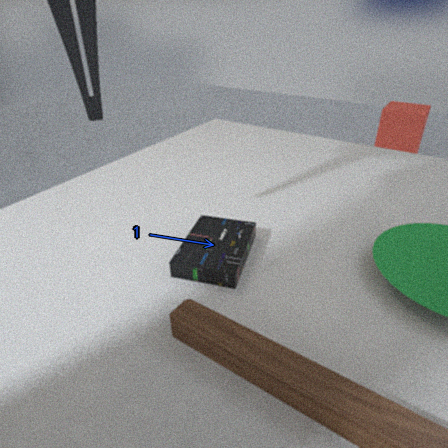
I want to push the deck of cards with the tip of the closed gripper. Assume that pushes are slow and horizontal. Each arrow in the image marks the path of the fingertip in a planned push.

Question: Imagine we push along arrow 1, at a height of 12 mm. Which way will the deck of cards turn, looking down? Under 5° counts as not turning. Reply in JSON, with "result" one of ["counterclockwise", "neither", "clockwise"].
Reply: {"result": "neither"}

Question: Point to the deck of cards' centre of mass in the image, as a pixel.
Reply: [216, 247]
